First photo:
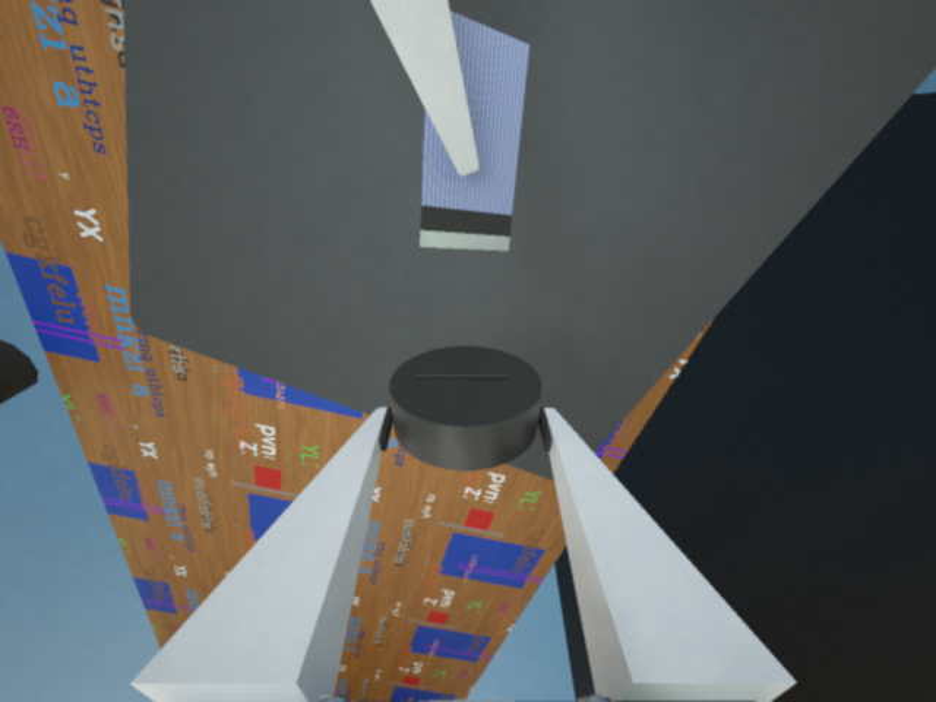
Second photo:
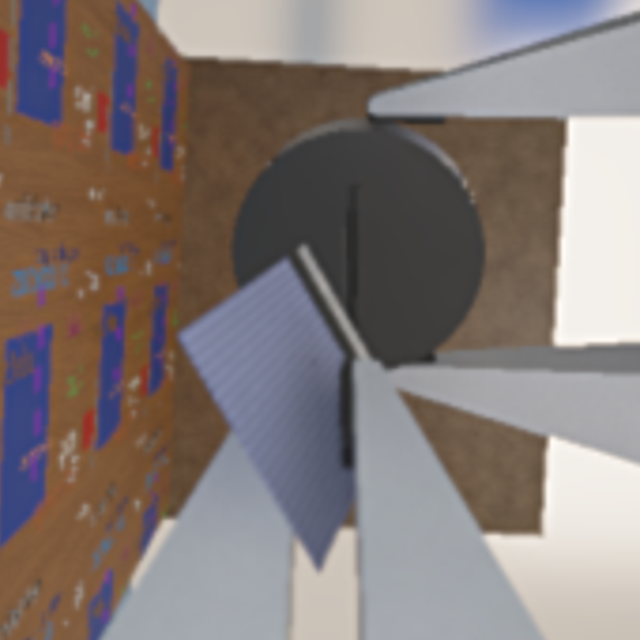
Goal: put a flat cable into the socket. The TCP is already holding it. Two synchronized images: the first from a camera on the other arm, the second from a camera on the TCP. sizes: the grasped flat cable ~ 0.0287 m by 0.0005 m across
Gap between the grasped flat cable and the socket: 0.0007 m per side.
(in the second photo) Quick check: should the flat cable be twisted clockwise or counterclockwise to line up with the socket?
clockwise
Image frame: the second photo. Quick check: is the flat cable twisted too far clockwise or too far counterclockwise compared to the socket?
counterclockwise
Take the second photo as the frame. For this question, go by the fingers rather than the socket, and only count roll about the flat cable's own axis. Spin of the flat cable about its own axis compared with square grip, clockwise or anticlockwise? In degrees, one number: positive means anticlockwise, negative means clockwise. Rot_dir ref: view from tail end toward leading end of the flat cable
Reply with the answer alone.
+31
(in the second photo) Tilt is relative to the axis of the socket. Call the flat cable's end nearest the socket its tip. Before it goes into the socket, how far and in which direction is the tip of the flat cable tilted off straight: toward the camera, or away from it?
3° away from the camera
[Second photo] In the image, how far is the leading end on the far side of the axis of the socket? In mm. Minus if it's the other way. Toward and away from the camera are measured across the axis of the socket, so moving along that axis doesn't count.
-1.5
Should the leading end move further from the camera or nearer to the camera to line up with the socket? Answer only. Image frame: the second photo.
Further
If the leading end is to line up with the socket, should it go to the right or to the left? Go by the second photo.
Left
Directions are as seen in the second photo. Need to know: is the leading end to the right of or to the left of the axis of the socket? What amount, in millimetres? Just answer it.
Right, 1.4 mm
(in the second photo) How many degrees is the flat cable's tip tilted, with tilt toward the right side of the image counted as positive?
10°
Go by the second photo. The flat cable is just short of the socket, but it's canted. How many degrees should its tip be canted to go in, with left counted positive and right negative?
+10°
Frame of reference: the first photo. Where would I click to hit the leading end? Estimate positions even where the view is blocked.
[467, 248]
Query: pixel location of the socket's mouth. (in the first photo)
[462, 377]
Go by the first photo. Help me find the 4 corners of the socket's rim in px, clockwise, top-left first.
[417, 375], [507, 375], [508, 378], [417, 378]
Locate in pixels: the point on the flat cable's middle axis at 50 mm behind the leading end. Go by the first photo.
[482, 31]
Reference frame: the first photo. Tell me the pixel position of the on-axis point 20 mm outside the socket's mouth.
[462, 321]
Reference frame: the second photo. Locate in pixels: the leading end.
[350, 327]
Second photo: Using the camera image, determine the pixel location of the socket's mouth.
[351, 261]
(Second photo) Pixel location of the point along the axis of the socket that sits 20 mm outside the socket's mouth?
[346, 291]
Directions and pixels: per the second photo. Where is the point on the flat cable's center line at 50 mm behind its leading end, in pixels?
[252, 450]
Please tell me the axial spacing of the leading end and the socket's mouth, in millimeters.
42.4 mm
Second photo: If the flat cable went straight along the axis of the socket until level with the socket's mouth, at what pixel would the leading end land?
[358, 254]
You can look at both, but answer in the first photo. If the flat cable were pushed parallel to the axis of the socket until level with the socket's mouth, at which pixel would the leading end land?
[466, 379]
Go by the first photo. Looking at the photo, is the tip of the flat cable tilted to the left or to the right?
To the left.
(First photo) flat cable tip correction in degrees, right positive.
4
